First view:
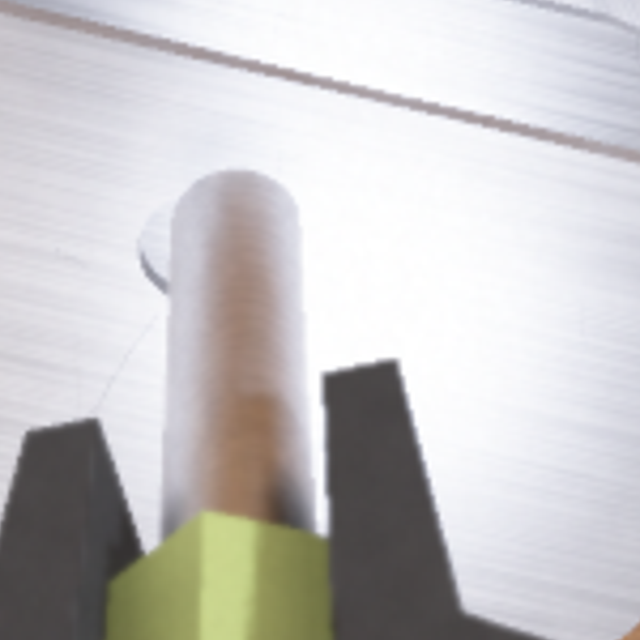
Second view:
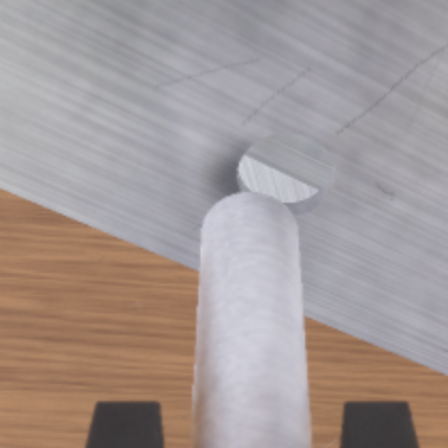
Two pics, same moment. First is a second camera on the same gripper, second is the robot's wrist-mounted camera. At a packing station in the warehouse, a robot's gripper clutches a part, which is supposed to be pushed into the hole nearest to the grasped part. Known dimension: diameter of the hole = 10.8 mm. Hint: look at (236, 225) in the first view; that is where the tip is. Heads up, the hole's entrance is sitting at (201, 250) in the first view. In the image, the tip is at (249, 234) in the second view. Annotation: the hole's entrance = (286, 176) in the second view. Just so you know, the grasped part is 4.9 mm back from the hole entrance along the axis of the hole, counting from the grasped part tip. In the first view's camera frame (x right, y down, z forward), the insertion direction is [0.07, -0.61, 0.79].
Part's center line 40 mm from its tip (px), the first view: (238, 551)
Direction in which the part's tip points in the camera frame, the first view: [0.05, -0.66, 0.75]
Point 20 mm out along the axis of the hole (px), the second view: (290, 296)
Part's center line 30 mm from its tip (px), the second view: (251, 422)
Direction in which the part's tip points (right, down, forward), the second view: [0.00, -0.70, 0.71]
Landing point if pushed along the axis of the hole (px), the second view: (249, 207)
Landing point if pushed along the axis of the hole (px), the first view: (236, 197)
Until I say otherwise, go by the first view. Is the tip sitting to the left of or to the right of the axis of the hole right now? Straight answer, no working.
Right
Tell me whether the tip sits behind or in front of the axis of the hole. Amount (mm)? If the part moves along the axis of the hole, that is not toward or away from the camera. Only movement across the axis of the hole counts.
In front, 5.0 mm
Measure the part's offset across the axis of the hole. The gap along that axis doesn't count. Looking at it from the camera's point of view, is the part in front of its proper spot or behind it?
front
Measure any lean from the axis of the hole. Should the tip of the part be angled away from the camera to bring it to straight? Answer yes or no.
yes
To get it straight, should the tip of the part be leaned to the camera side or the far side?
Lean it 4° to the far side.
